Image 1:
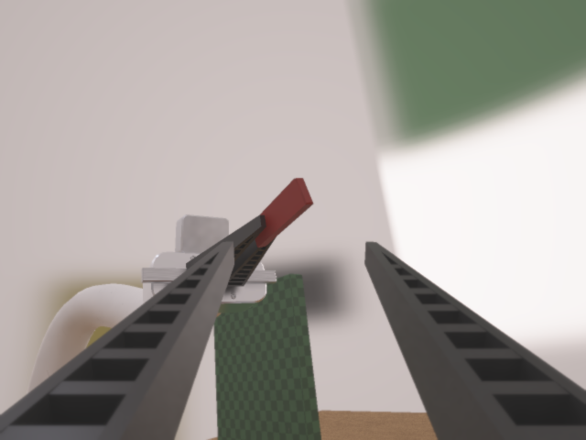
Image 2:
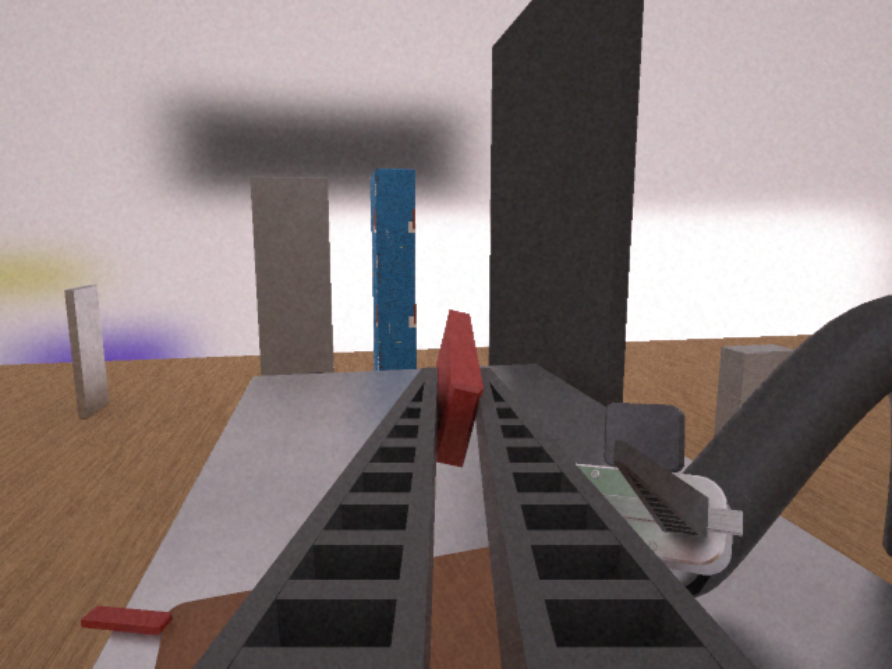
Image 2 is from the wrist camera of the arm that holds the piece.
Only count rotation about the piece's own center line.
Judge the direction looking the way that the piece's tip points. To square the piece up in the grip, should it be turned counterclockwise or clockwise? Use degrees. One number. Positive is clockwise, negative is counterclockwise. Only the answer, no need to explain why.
-13

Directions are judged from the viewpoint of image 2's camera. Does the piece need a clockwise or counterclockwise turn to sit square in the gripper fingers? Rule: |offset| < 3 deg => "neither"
Counterclockwise

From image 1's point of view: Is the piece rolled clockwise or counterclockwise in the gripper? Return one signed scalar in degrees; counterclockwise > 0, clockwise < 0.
13
